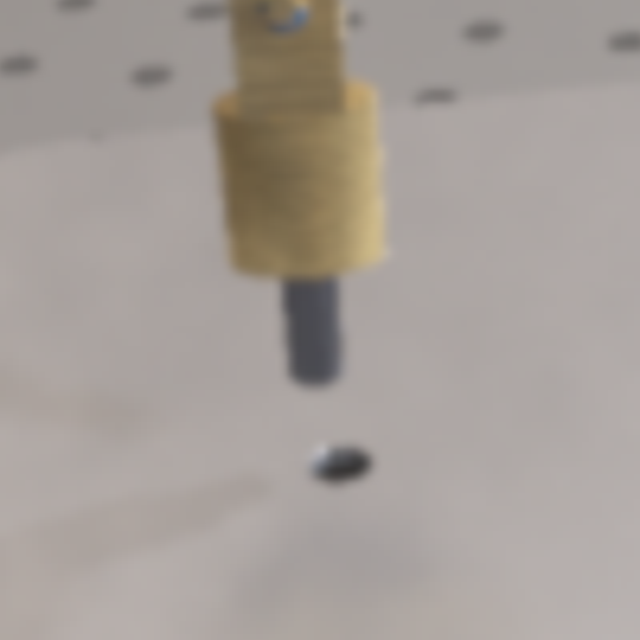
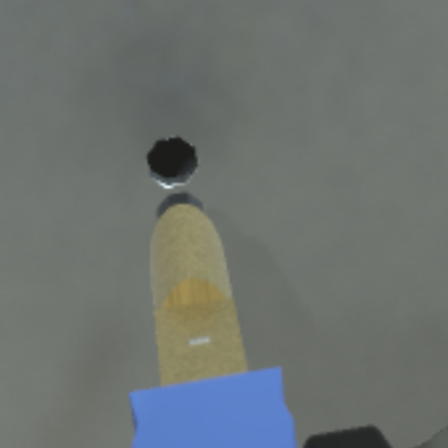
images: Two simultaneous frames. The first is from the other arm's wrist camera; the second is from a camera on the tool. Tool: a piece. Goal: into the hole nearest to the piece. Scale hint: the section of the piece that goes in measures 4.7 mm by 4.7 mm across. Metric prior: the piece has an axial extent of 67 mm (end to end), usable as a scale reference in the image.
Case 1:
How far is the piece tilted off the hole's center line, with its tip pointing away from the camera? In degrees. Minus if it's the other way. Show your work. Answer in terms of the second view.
Tip at [180, 213]
30 mm back along its center line: [205, 385]
If it were straight, that would be at [203, 385]
The difference has a component of 0.1 px toward the camera
At about 10.94 px/mm, that's 0.1 / 10.94 = 0.0 mm
Its rear end leans asin(0.0 / 30) = 0° that way
=> 0
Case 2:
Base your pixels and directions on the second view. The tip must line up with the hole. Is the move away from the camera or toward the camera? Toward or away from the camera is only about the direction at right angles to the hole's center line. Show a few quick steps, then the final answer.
The second view: tip at [180, 213], hole at [172, 161]
The first view: tip at [316, 372], hole at [340, 464]
Let g be the gap along the axis, d the offset away from the second view's camera, and s the offset to the right in the second view
s ≈ 0.1 mm
In the second view it looks 5.2 mm out along the axis: 0.42 g + 0.91 d = 5.2
In the first view it looks 7.8 mm out along the axis: 0.84 g + 0.02 d - 0.54 s = 7.8
Solving: g = 9.3 mm, d = 1.4 mm
=> Toward
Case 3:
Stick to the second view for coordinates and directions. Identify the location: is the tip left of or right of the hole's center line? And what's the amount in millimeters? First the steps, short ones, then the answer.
Tip at [180, 213], hole at [172, 161]
Gap along the axis ≈ 9.3 mm
Pushed straight in, it lands at [174, 173]
Its miss has a component of 1.0 px right
Scale that way ≈ 9.25 px/mm
Offset = 1.0 / 9.25 = 0.1 mm
=> Right, 0.1 mm
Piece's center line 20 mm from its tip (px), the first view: [298, 152]
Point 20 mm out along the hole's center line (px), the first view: [323, 256]
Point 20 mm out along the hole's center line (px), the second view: [184, 252]
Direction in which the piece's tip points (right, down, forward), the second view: [-0.12, -0.24, 0.96]
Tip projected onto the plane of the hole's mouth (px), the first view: [324, 465]
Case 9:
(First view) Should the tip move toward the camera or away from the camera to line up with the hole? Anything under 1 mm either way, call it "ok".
ok
